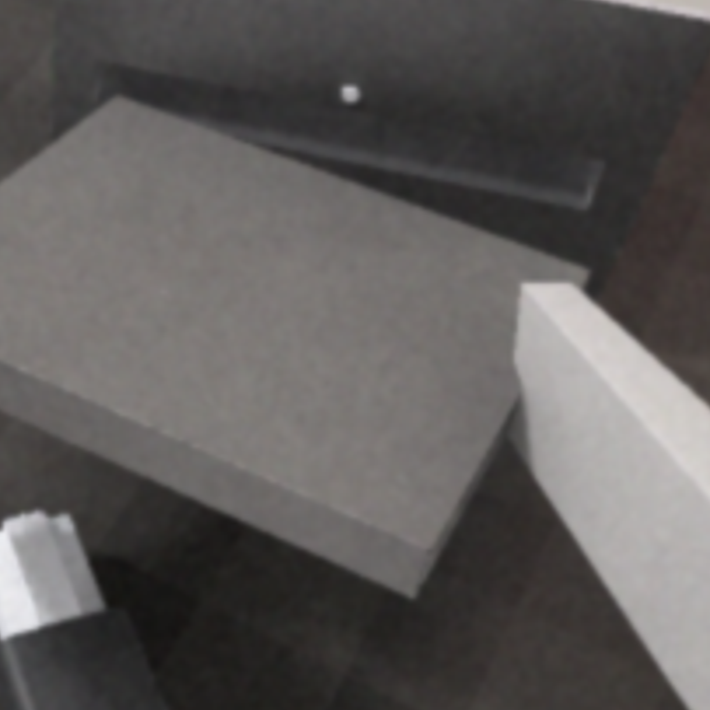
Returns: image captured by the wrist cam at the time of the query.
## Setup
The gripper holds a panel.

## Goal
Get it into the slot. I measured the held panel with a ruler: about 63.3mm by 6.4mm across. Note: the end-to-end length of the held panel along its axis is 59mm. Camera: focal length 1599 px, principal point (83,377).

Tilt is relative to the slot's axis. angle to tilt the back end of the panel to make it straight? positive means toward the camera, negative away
-16°

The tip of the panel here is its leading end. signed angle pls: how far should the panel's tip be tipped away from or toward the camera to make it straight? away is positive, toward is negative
-16°

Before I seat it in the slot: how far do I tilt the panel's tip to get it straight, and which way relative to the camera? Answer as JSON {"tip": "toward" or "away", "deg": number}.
{"tip": "toward", "deg": 16}

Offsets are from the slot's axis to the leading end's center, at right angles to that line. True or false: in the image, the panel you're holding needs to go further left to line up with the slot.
True

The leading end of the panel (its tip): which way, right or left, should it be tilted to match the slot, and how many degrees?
Left, 16°
